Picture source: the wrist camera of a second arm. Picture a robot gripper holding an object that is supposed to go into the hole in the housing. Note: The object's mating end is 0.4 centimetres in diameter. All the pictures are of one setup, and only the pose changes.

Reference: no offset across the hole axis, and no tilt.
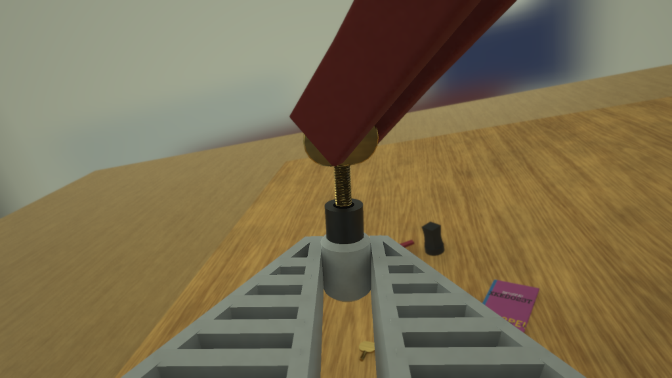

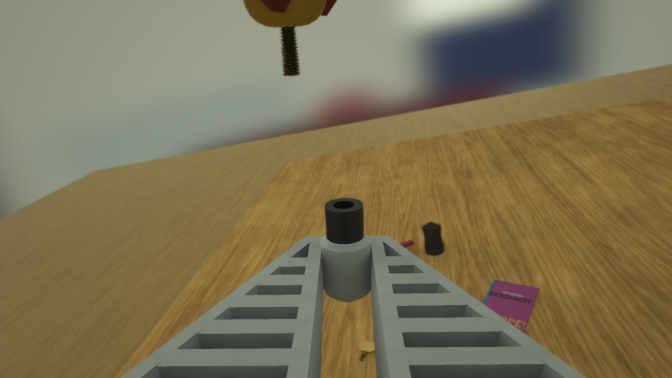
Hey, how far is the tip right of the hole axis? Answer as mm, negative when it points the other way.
-9.9
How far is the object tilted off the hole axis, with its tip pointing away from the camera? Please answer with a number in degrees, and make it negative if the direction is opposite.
5

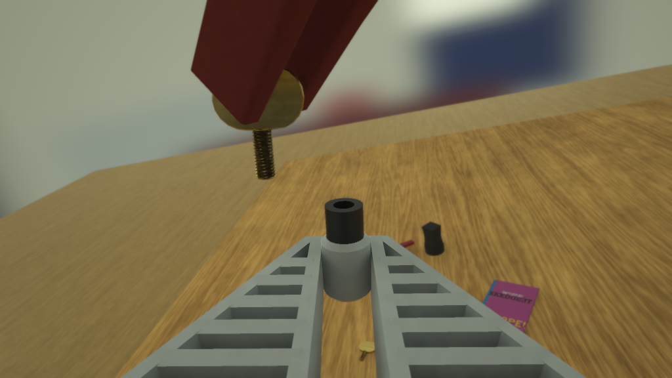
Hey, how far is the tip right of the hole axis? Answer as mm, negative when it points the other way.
-16.5
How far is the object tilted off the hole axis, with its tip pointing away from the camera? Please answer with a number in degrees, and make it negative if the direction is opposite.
1

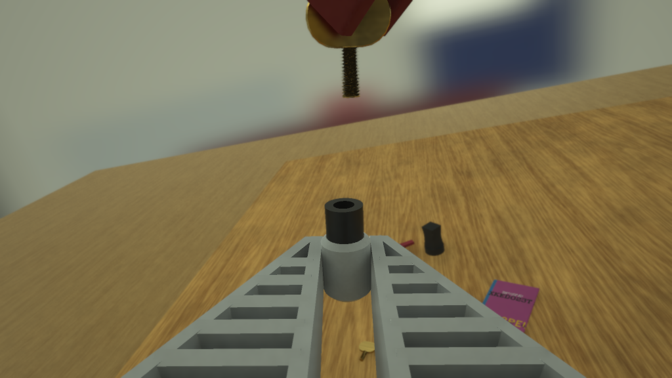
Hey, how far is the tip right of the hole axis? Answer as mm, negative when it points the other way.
2.7
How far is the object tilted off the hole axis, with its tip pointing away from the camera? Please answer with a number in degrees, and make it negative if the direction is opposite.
0

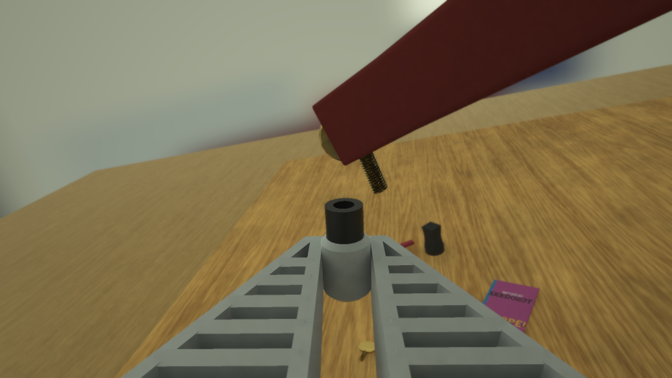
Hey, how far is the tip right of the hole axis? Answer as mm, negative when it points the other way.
8.9
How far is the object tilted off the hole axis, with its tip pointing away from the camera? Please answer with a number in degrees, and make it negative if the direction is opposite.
-1
